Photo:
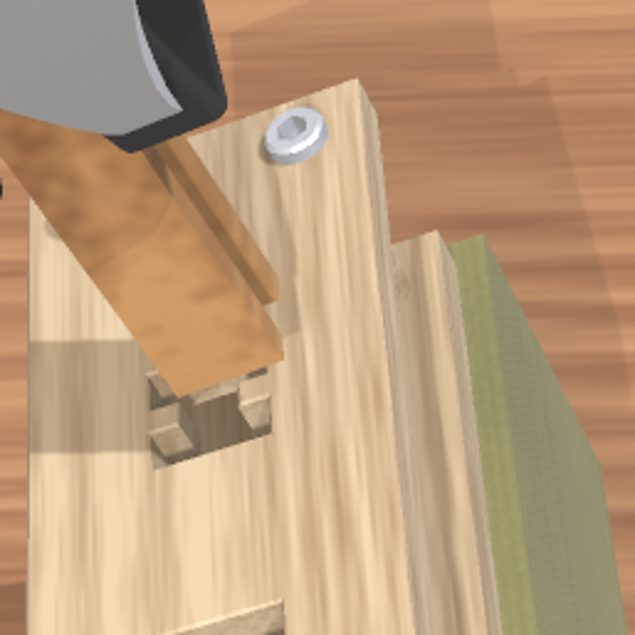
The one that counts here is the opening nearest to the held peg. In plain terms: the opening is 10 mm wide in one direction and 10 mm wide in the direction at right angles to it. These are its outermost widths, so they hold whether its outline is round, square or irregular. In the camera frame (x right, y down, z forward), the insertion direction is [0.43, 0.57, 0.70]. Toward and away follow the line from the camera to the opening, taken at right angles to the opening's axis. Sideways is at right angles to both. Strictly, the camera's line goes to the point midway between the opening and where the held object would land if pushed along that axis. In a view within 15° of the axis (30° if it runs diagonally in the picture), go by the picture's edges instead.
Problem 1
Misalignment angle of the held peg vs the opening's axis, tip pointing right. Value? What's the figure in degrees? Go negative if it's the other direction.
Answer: 2
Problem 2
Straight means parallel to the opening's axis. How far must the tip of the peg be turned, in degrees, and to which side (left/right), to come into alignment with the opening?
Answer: 2 degrees, left
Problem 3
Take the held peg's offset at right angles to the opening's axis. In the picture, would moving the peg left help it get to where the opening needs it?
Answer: Yes
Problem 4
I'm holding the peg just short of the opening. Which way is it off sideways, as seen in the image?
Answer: Right.
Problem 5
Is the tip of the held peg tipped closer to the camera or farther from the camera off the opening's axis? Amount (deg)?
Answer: 1° closer
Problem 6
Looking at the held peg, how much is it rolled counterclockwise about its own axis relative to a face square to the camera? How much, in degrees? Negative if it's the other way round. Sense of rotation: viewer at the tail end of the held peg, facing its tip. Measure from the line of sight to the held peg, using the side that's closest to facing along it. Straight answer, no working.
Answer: -22
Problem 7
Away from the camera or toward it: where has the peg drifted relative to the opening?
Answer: Toward it
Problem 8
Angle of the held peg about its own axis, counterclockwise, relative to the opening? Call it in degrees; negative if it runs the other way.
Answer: 0
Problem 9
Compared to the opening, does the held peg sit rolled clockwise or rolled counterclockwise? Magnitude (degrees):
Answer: 0°
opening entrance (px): (207, 402)
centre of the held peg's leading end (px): (228, 336)
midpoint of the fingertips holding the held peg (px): (36, 54)
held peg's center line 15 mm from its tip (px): (139, 210)
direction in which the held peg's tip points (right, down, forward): [0.46, 0.56, 0.69]
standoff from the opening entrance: 7 mm
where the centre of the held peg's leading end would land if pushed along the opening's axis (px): (264, 393)
